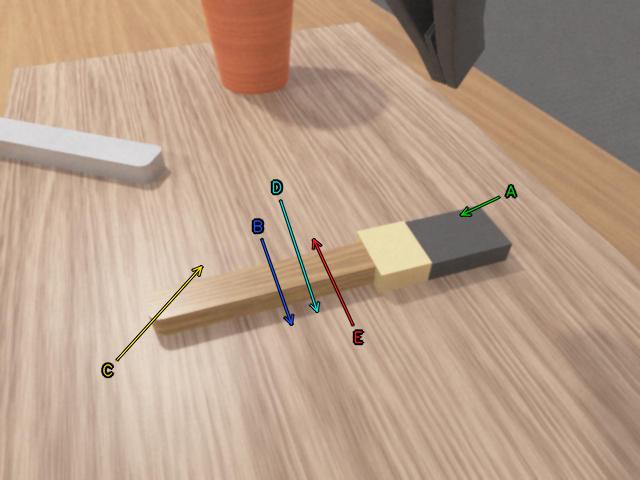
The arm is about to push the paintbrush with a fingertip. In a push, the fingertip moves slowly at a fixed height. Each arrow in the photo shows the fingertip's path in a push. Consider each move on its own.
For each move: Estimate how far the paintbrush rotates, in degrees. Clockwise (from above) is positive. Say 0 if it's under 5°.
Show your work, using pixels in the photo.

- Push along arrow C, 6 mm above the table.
Center of mass: (356, 264)
Path: (117, 359) to (201, 266)
Looking along the push, its line passes 67 mm left of the center of mass.
Pushing on the left turns it clockwise.
Answer: 16

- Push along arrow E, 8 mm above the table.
Center of mass: (356, 264)
Path: (352, 324) to (313, 239)
Looking along the push, its line passes 15 mm left of the center of mass.
Pushing on the left turns it clockwise.
Answer: 27
